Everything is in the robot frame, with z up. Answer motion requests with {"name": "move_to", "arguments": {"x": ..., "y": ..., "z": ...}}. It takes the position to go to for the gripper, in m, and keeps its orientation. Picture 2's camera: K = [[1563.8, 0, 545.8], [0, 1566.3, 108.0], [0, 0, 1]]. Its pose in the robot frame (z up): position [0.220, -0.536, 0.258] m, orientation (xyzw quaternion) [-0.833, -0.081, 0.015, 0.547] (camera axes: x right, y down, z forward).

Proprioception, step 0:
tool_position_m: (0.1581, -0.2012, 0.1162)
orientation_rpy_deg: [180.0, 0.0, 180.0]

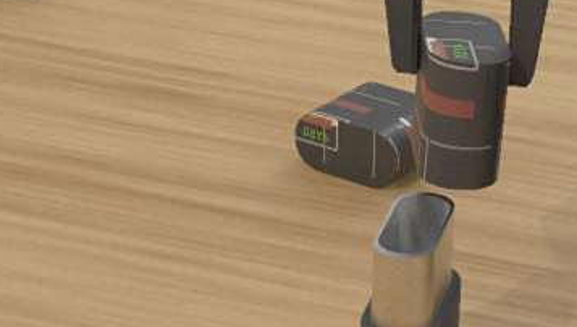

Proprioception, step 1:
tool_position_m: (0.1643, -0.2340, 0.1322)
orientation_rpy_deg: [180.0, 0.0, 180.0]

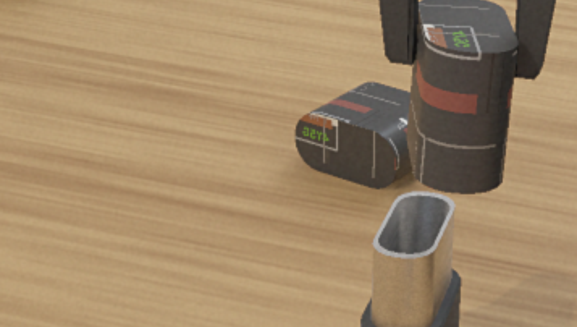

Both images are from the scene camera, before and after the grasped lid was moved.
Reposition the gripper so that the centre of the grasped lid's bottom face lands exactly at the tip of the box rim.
{"name": "move_to", "arguments": {"x": 0.1557, "y": -0.2312, "z": 0.1136}}

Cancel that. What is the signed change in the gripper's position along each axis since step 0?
(0.0062, -0.0328, 0.0160)
